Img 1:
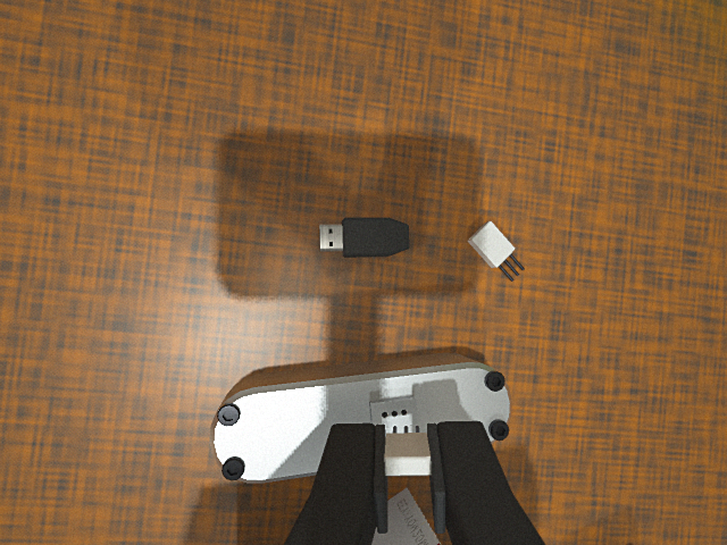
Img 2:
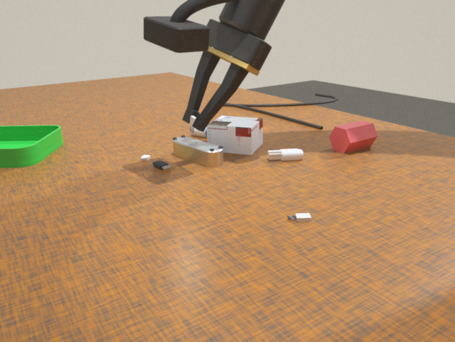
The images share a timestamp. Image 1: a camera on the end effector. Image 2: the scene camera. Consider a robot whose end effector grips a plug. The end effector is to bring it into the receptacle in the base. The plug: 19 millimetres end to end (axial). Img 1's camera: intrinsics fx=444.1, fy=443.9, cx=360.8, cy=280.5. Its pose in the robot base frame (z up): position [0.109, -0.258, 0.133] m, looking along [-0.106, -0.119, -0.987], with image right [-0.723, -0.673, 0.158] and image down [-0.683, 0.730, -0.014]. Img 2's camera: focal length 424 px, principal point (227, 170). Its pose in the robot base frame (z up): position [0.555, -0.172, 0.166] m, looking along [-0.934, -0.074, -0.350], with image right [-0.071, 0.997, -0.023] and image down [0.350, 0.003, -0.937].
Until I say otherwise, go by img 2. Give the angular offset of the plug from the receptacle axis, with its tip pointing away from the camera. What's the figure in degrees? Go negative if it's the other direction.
9
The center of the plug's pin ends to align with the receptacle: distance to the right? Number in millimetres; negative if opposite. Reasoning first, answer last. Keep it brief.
Tip at (191, 131), receptacle at (192, 141)
Gap along the axis ≈ 11.4 mm
Pushed straight in, it lands at (192, 141)
Its miss has a component of 0.0 px to the right
Scale that way ≈ 0.83 px/mm
Offset = 0.0 / 0.83 = 0.0 mm
=> 0.0
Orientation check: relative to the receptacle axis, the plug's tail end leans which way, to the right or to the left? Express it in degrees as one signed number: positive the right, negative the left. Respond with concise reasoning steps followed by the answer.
Tip at (191, 131)
10 mm back along its center line: (192, 124)
If it were straight, that would be at (191, 123)
The difference has a component of 1.6 px to the right
At about 0.84 px/mm, that's 1.6 / 0.84 = 1.9 mm
Its tail end leans asin(1.9 / 10) = 11° that way, so its tip points to the left
=> 11
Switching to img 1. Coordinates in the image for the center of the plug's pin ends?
(406, 427)
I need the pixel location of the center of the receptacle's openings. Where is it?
(394, 413)
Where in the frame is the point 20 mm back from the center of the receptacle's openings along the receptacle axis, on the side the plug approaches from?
(416, 440)
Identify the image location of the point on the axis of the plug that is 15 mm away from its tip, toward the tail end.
(407, 456)
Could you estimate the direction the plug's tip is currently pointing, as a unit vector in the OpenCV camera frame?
[0.08, -0.05, 1.00]
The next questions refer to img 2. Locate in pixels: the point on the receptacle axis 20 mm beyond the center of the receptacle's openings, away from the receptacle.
(191, 124)
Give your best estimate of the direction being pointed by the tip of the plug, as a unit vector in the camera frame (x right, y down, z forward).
[-0.18, 0.86, 0.47]
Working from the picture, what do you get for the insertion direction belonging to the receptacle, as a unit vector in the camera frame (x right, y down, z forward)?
[0.02, 0.94, 0.35]
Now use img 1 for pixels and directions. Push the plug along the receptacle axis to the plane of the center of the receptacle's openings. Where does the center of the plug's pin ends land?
(394, 413)
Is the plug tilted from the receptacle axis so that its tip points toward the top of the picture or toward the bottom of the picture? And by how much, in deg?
Up, 4°
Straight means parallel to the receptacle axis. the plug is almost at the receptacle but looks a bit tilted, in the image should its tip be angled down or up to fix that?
its tip should be angled down.
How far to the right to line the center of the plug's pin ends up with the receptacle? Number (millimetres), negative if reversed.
0.0
